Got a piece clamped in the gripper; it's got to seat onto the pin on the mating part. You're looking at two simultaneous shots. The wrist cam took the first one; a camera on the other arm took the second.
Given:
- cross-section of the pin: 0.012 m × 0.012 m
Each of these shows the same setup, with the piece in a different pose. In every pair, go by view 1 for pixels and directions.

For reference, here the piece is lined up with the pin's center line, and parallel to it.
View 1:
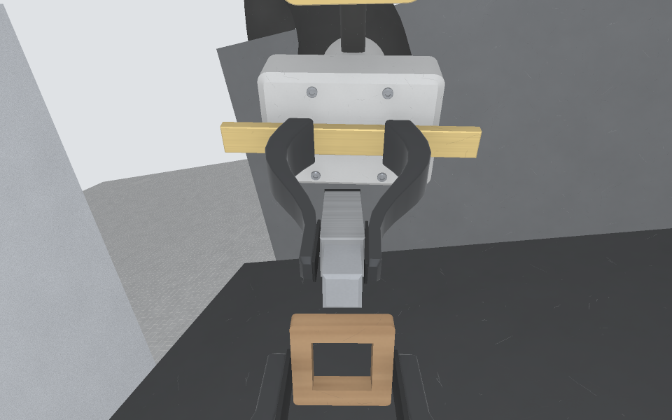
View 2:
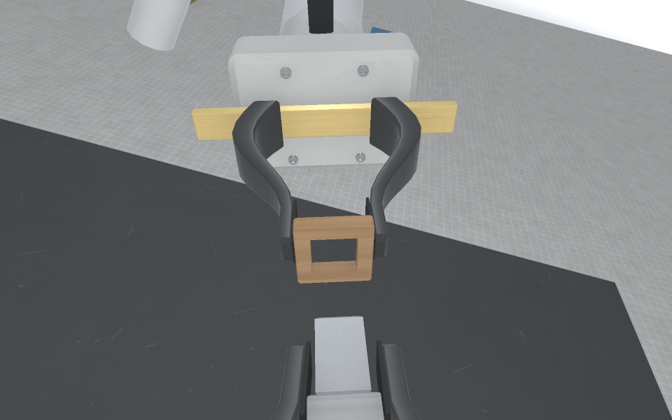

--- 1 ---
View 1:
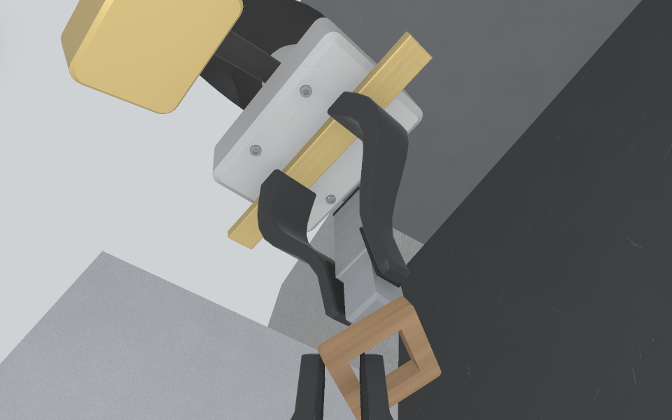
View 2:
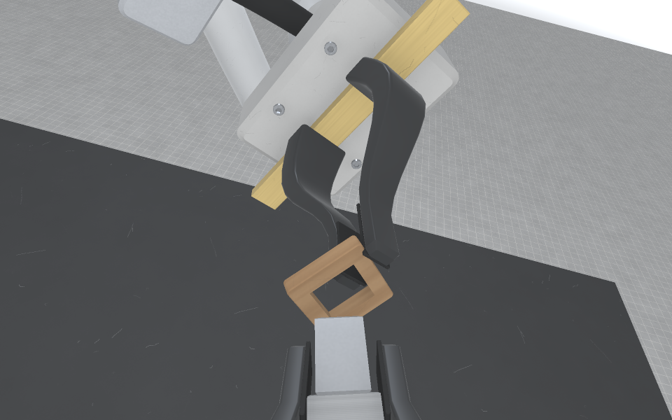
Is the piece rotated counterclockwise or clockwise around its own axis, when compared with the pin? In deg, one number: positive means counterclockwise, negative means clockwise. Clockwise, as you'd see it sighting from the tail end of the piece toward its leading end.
-26
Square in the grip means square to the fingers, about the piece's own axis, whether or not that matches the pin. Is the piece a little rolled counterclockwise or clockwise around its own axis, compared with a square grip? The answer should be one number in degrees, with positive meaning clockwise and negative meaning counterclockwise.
-24
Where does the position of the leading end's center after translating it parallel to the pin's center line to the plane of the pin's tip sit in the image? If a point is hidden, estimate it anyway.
(373, 324)
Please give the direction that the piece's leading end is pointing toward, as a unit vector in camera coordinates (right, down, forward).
[-0.32, -0.29, 0.90]

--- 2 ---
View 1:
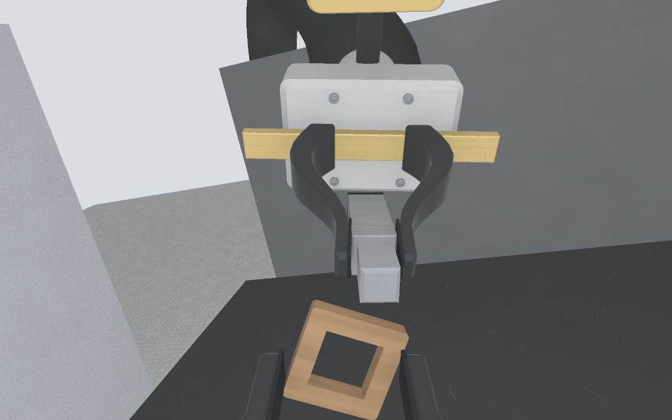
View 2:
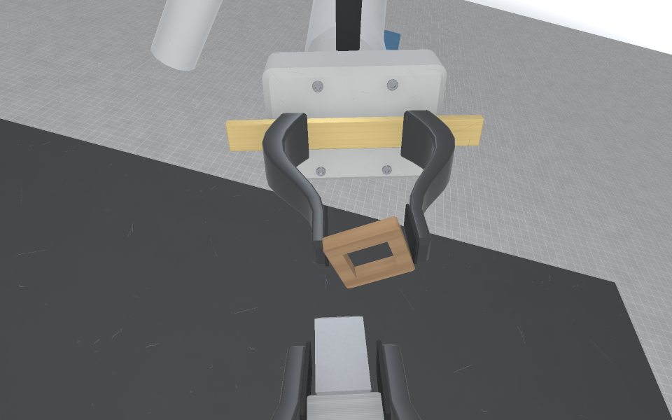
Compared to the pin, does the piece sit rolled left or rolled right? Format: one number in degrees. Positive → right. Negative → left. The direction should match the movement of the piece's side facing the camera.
19
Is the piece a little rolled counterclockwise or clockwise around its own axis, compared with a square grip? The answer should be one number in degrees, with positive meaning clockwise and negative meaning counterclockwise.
19
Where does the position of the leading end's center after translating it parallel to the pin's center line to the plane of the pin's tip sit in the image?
(342, 297)
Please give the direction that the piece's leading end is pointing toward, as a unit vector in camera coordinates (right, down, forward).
[-0.06, -0.20, 0.98]

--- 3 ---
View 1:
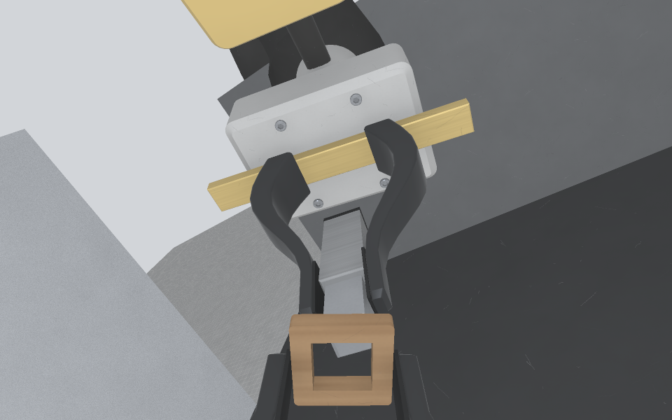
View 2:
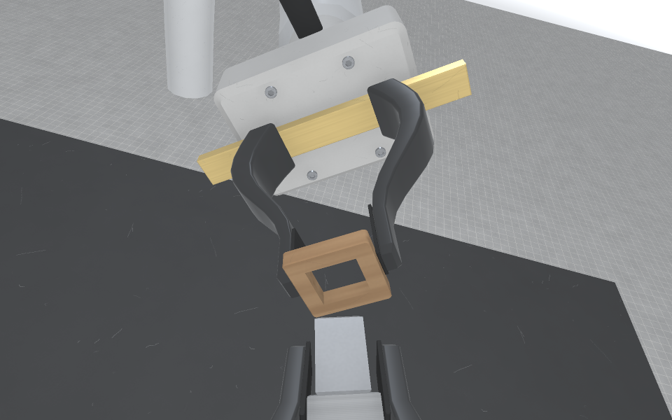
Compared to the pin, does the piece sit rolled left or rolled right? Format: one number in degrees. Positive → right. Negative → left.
19
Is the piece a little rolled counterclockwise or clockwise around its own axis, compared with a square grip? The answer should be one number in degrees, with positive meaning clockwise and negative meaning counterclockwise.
-1
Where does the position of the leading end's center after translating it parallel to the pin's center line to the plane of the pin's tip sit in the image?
(342, 325)
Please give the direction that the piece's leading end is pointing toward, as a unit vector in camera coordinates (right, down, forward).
[0.01, -0.39, 0.92]

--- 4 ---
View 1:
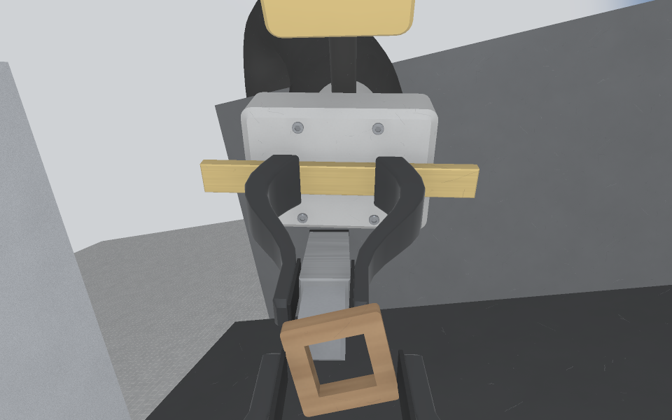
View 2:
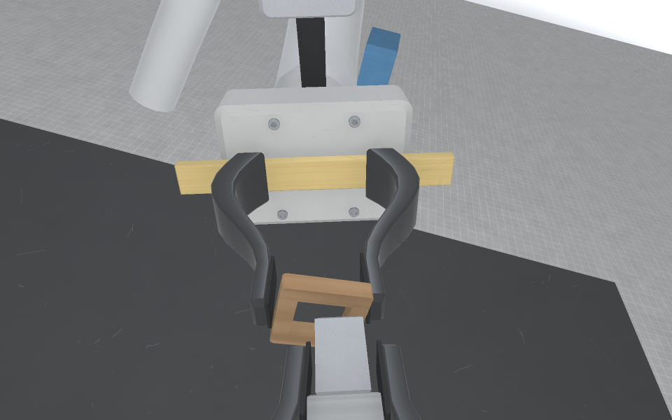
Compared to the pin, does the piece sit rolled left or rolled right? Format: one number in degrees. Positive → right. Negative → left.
-13
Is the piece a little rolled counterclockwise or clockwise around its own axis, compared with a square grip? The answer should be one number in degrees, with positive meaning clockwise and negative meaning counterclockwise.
-13
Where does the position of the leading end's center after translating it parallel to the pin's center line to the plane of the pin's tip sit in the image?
(341, 346)
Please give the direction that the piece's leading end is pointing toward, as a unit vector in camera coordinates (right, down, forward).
[0.01, -0.26, 0.97]

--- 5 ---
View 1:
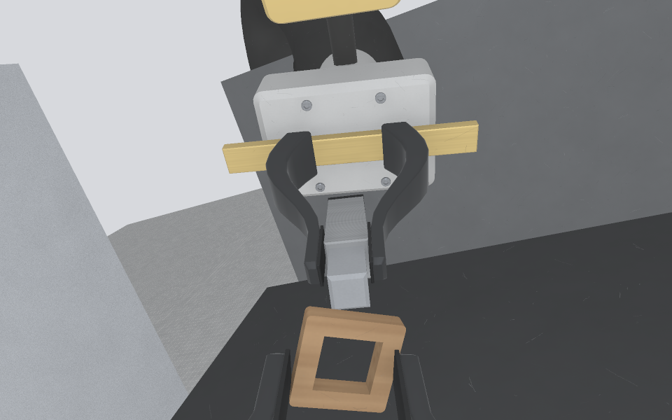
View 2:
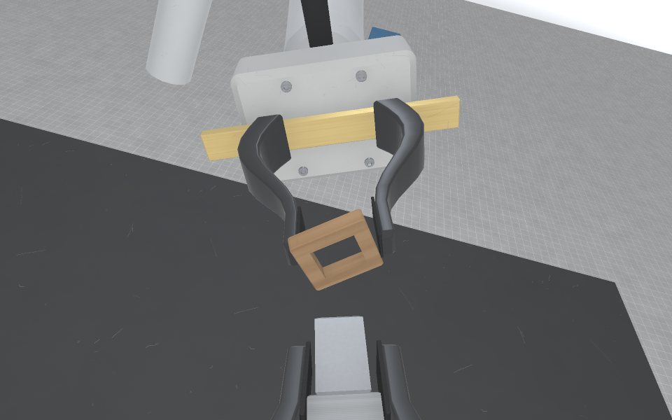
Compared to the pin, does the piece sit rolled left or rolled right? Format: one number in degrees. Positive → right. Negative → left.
19
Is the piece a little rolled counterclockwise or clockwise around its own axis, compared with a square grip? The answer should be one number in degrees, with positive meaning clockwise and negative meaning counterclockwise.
12
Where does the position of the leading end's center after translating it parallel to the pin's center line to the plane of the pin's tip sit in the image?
(344, 297)
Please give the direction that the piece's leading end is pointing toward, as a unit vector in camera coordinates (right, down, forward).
[-0.15, -0.25, 0.96]
